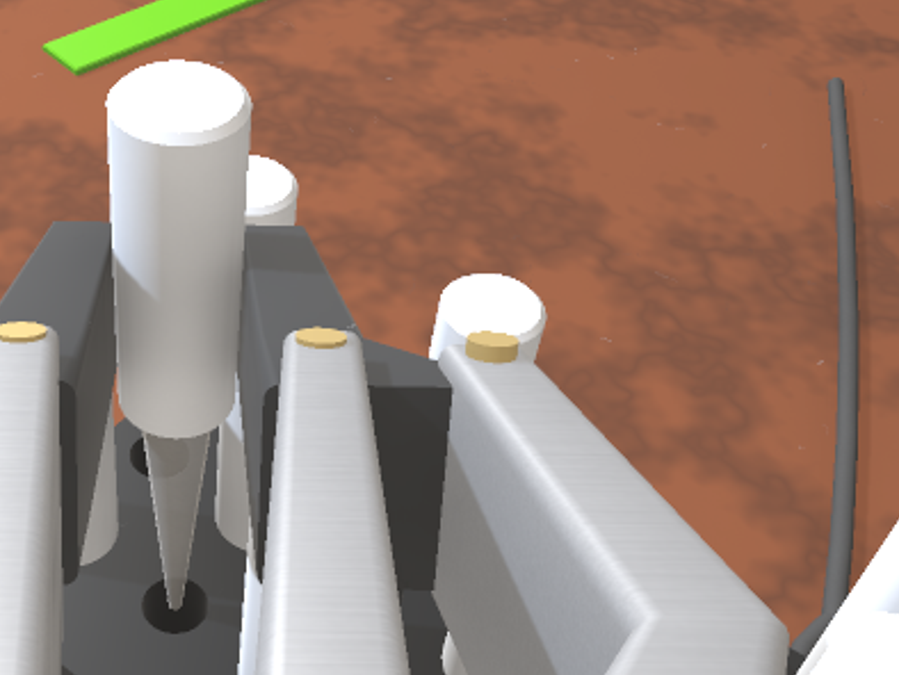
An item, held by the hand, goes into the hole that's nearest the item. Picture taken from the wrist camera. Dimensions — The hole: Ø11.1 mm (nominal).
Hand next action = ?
It's lined up and straight, so guide it straight in.
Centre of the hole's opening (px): x=175, y=605
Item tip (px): x=175, y=604
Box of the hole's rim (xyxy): [141, 577, 208, 633]
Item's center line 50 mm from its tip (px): x=176, y=398
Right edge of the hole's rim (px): x=208, y=605
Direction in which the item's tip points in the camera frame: [-0.04, 0.69, 0.72]
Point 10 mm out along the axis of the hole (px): x=175, y=569
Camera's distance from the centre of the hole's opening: 21.5 cm
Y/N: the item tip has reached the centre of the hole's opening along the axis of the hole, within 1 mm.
Yes
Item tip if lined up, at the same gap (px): x=175, y=604
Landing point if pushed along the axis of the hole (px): x=175, y=605
